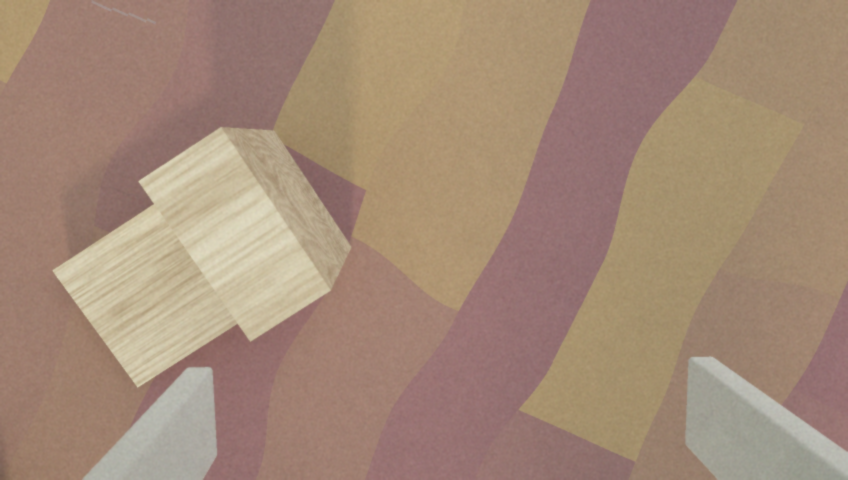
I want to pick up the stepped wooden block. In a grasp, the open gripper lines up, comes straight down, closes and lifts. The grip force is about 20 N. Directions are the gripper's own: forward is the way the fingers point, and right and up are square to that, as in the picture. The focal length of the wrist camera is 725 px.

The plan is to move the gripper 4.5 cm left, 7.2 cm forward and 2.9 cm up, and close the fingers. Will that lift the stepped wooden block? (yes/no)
yes

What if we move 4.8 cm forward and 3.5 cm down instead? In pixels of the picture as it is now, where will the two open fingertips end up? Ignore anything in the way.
[266, 472] and [612, 463]

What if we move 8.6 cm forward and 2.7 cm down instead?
[289, 391] and [579, 385]

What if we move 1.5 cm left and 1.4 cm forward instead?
[159, 390] and [592, 380]

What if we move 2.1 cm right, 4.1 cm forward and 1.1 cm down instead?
[341, 393] and [703, 385]
